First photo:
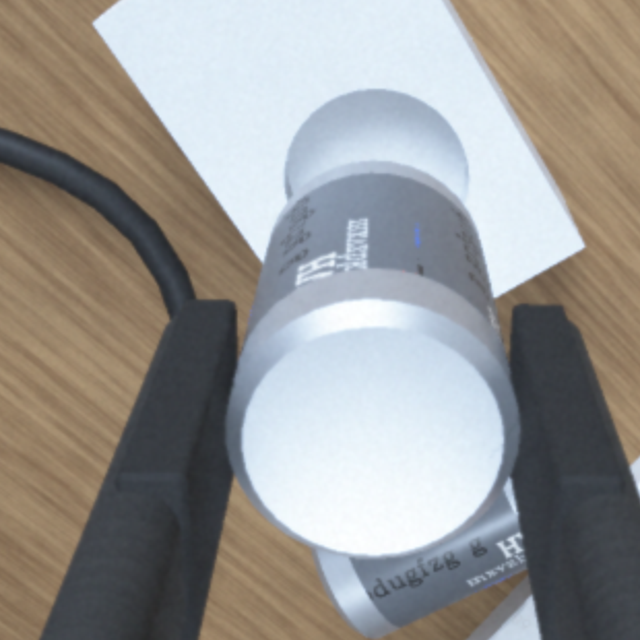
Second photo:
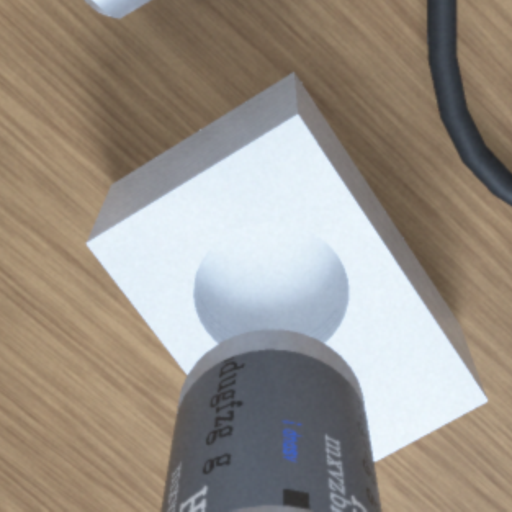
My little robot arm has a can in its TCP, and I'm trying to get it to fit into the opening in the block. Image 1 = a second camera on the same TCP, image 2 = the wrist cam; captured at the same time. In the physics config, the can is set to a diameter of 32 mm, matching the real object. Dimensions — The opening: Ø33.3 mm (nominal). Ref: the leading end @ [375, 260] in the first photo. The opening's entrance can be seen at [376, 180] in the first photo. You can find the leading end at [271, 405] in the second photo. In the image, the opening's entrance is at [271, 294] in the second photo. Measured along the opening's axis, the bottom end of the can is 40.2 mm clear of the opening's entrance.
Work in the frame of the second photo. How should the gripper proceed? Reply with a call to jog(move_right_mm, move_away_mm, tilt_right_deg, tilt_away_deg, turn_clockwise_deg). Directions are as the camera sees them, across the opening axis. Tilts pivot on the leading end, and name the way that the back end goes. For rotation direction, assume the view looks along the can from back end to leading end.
jog(0.0, 0.0, 0, 0, 0)
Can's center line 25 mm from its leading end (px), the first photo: [374, 328]
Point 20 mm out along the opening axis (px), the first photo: [376, 216]
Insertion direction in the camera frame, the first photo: [-0.05, -0.41, 0.91]
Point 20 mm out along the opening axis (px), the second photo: [271, 343]
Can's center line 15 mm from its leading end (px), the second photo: [271, 460]
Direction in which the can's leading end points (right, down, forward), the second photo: [-0.01, -0.30, 0.95]
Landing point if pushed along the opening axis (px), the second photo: [271, 294]
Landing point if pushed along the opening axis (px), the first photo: [376, 180]
